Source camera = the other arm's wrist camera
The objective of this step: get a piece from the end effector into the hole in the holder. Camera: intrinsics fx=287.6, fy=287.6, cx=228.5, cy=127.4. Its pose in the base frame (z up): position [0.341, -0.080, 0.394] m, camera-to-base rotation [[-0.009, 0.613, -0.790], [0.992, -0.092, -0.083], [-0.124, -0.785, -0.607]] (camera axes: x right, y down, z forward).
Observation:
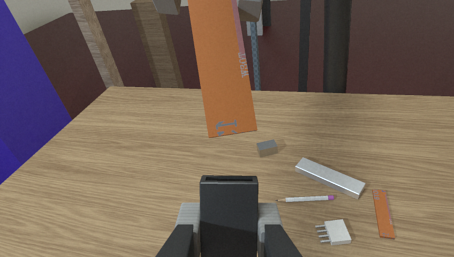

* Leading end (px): (233, 134)
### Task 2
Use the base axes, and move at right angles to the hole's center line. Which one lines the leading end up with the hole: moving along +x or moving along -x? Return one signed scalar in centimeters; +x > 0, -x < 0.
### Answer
-0.2
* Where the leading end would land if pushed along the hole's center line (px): (232, 180)
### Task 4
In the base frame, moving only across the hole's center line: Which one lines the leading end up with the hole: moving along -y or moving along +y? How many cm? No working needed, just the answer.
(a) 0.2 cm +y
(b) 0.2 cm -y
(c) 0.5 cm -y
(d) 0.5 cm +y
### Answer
b
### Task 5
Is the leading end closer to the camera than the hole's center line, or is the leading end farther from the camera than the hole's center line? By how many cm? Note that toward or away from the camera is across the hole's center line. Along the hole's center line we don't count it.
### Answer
Closer, 0.2 cm
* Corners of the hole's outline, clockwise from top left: (206, 176), (252, 177), (253, 181), (205, 180)
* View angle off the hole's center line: 69°
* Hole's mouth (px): (229, 178)
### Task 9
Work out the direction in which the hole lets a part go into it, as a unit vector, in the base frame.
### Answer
[0.46, -0.11, -0.88]
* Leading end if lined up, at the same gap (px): (229, 133)
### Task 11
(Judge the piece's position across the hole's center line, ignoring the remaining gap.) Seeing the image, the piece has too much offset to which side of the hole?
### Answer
The right
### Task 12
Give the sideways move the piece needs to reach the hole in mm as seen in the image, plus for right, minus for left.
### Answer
-2 mm
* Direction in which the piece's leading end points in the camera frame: [0.16, 0.99, -0.04]
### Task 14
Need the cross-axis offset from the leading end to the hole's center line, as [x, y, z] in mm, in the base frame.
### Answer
[-1.7, -1.6, -0.7]
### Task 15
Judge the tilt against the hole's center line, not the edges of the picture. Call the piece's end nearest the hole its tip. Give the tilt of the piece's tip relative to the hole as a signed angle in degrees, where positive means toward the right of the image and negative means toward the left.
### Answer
+9°
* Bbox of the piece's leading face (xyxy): [208, 130, 257, 138]
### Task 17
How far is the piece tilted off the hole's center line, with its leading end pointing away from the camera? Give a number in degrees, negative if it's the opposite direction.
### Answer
-13
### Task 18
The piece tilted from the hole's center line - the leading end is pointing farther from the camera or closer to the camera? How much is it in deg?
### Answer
Closer, 13°
